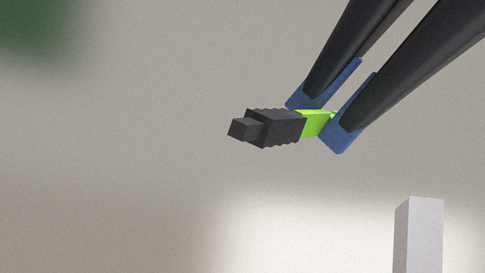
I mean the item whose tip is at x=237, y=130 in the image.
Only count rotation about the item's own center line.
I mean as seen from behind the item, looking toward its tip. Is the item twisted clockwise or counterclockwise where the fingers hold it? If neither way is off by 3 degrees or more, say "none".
Clockwise

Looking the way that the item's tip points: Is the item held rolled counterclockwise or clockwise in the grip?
Clockwise

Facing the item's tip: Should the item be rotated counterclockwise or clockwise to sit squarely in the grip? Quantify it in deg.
20 degrees clockwise

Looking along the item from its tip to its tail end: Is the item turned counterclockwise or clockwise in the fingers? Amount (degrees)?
20 degrees counterclockwise
